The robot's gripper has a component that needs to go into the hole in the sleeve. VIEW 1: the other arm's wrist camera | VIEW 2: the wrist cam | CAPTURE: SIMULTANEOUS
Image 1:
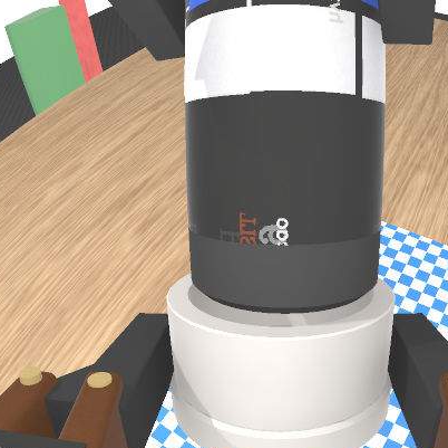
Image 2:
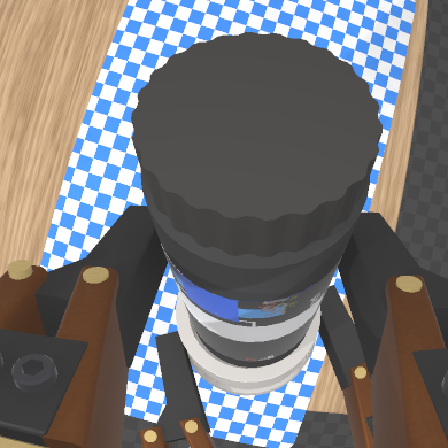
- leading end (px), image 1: (284, 281)
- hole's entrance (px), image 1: (280, 287)
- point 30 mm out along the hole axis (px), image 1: (280, 158)
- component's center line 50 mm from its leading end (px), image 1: (285, 58)
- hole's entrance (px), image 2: (248, 310)
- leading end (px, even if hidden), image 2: (251, 311)
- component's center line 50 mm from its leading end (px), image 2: (253, 253)
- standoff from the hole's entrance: 0.0021 m
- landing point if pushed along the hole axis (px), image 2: (251, 312)
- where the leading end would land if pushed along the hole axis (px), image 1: (284, 289)

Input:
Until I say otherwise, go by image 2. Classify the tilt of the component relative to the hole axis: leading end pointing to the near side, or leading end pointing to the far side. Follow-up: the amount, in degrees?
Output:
0°

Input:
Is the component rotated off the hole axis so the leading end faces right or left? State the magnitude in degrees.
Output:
0°
